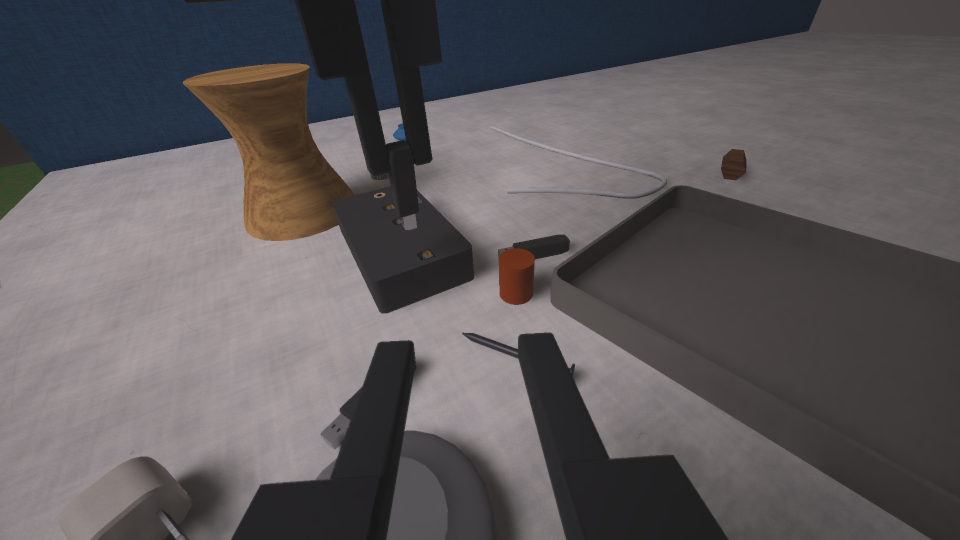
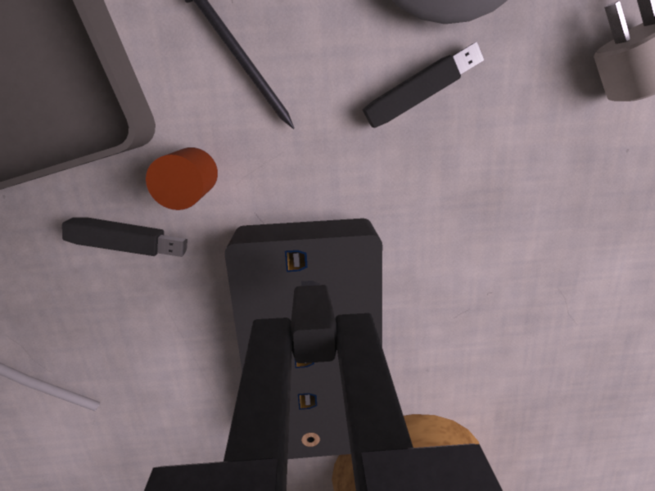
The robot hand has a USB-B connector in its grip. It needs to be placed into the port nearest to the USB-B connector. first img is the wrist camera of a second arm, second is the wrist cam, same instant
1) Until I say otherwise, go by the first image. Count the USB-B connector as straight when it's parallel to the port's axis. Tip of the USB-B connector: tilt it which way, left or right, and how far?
2° to the right
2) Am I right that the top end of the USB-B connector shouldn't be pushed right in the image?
Yes
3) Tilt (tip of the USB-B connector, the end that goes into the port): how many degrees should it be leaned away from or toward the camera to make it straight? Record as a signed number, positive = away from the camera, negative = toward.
-11°
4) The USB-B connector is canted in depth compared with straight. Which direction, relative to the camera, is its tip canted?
Away from the camera
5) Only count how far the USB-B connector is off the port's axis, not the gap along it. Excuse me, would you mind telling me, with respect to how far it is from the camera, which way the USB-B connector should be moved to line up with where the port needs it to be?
Nearer the camera
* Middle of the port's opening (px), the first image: (425, 254)
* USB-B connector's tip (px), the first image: (409, 225)
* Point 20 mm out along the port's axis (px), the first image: (420, 228)
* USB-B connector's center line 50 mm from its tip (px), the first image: (398, 152)
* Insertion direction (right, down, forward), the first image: [0.05, 0.79, 0.61]
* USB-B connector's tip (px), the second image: (311, 290)
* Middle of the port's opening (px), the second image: (296, 260)
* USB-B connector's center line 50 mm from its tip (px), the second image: (314, 340)
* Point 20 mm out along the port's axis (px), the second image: (295, 280)
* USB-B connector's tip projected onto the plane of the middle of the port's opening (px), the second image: (310, 268)
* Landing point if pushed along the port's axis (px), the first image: (414, 254)
